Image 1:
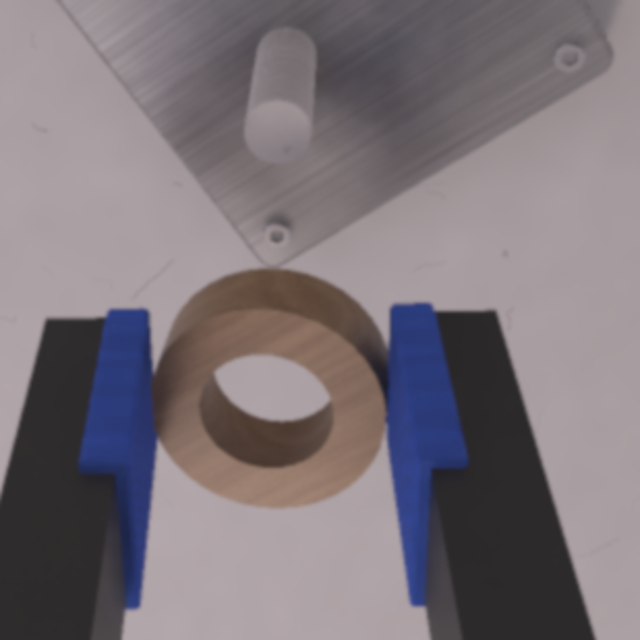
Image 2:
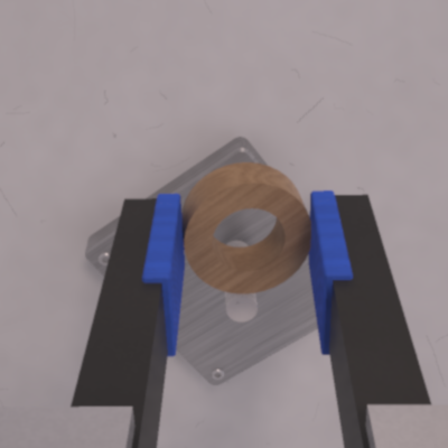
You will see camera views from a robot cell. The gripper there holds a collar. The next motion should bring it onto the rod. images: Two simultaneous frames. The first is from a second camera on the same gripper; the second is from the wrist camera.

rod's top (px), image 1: (277, 132)
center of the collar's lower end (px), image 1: (276, 367)
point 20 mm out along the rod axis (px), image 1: (270, 198)
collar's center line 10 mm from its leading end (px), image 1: (267, 407)
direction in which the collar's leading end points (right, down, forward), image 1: [0.17, -0.50, 0.85]
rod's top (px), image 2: (241, 309)
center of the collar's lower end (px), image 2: (242, 217)
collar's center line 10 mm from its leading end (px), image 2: (248, 238)
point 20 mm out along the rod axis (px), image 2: (246, 357)
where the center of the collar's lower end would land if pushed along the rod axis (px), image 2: (241, 208)
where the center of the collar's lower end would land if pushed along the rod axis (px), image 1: (278, 349)

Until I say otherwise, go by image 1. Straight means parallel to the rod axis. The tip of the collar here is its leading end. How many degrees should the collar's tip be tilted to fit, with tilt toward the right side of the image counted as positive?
-4.5°

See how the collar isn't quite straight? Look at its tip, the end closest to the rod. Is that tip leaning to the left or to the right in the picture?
Right

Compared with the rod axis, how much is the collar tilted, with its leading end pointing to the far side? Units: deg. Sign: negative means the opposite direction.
-0.8

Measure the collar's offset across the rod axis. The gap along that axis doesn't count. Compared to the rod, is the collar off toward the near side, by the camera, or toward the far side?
Toward the far side, 32 mm.

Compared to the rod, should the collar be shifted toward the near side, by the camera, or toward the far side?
Toward the near side, 32 mm.
